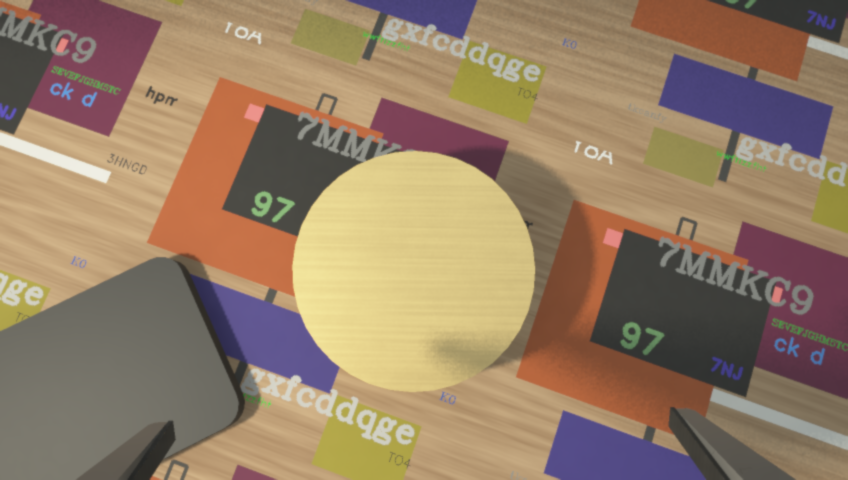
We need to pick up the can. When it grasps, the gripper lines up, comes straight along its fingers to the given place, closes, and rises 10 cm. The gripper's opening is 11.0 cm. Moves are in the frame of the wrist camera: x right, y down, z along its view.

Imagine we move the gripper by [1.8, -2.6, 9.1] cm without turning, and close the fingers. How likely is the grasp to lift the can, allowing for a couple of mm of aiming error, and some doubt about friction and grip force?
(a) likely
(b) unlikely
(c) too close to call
b

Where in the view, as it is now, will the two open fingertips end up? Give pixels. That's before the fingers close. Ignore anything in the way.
[321, 284] and [621, 276]

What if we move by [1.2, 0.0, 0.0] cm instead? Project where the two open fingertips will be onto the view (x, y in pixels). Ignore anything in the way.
[229, 429] and [722, 416]

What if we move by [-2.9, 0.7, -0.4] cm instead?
[34, 466] and [542, 453]

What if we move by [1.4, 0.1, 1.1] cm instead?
[252, 419] and [709, 406]

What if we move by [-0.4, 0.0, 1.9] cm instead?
[188, 406] and [622, 395]

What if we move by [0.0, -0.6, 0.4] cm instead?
[181, 400] and [662, 387]

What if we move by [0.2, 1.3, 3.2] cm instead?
[229, 442] and [631, 431]

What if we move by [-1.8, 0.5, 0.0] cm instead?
[92, 451] and [587, 438]
